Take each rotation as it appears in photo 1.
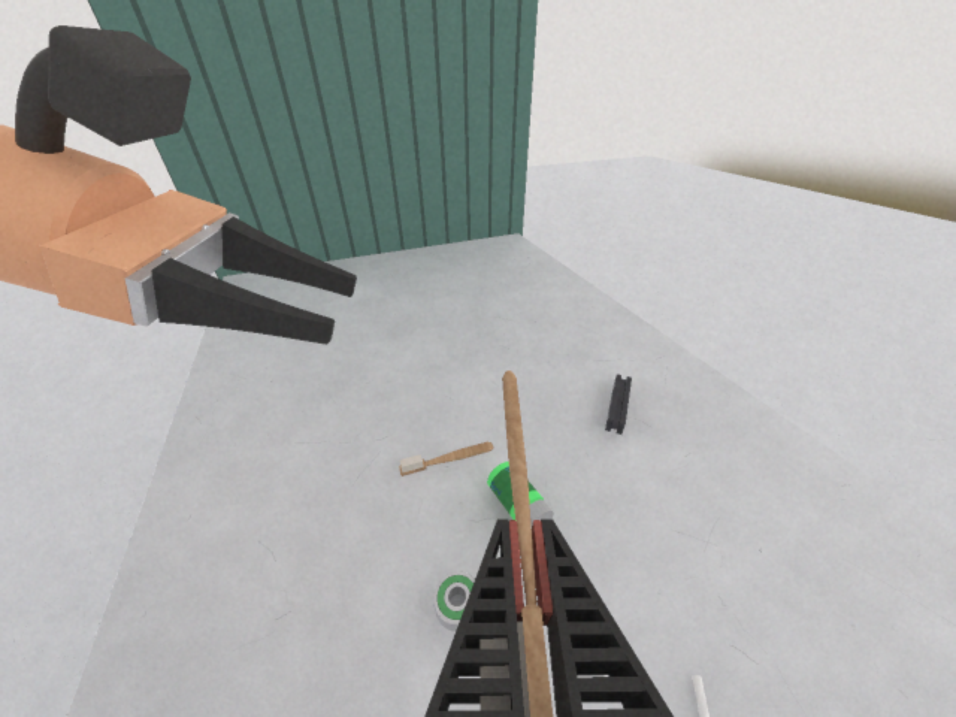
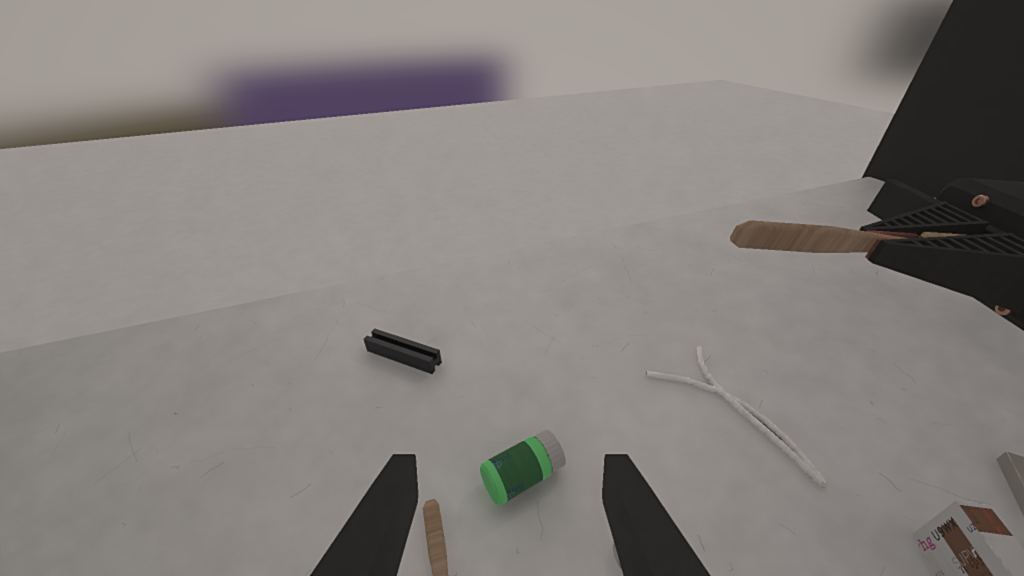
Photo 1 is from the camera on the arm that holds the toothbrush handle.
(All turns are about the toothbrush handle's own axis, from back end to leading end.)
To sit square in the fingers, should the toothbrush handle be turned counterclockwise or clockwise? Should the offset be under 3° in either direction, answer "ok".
Clockwise

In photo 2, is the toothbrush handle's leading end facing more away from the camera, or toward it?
Toward

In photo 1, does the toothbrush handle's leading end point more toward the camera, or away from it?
Away

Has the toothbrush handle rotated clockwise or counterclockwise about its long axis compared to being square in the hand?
Counterclockwise
